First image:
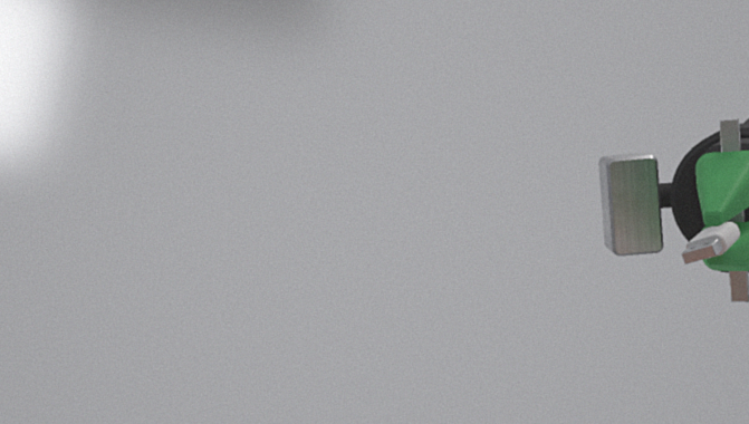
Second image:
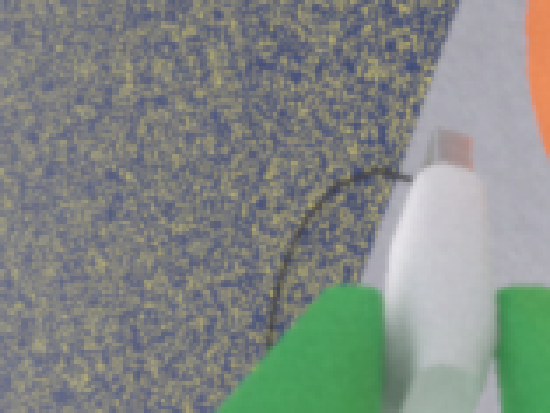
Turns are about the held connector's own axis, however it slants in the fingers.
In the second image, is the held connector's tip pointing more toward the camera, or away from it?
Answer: away

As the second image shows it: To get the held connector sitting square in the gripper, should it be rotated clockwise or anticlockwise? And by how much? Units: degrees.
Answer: 17° anticlockwise
